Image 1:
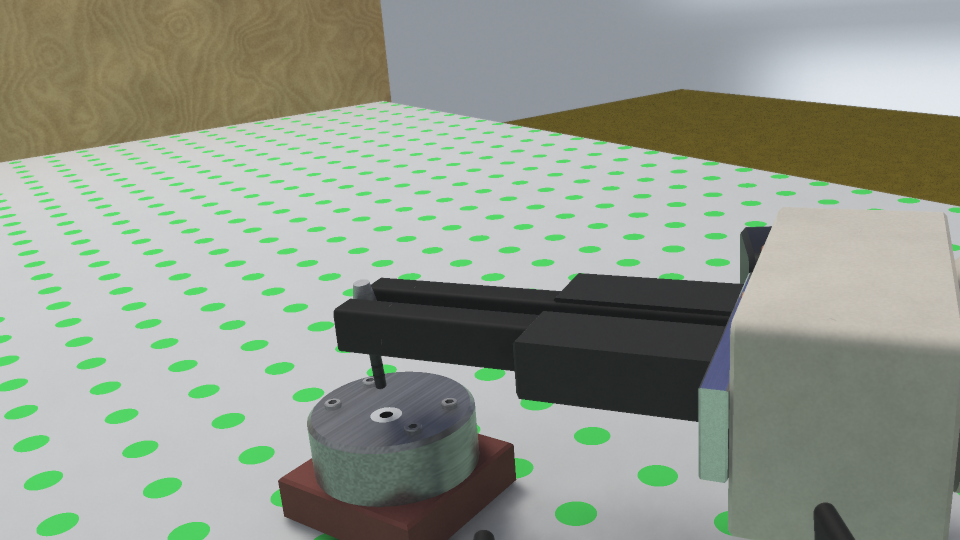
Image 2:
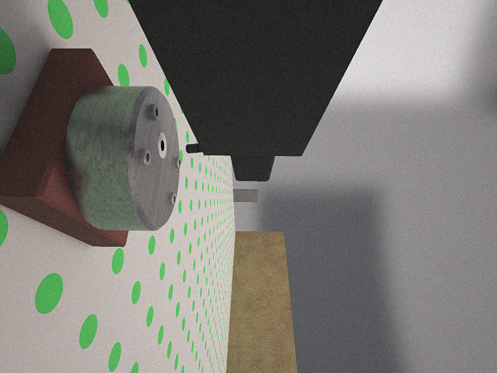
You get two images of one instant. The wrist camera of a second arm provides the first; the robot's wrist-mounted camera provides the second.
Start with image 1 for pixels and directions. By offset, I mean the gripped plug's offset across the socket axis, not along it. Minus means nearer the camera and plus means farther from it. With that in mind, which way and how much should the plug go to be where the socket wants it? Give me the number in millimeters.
-1.3 mm
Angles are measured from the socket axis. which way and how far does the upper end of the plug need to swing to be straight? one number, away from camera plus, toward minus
+5°
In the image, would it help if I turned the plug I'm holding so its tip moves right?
No
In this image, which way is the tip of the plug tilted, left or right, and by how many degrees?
Right, 3 degrees
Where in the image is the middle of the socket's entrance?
[386, 414]
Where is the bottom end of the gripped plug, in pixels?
[381, 387]
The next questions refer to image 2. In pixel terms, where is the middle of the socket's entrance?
[162, 145]
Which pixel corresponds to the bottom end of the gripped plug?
[186, 149]
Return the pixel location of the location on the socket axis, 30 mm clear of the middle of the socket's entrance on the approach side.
[241, 146]
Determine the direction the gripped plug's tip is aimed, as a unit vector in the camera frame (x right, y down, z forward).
[-1.00, 0.09, -0.01]
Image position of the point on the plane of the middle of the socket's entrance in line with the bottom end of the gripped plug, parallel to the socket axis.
[163, 148]
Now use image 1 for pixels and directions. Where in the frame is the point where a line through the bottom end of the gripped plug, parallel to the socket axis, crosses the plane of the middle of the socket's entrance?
[384, 413]
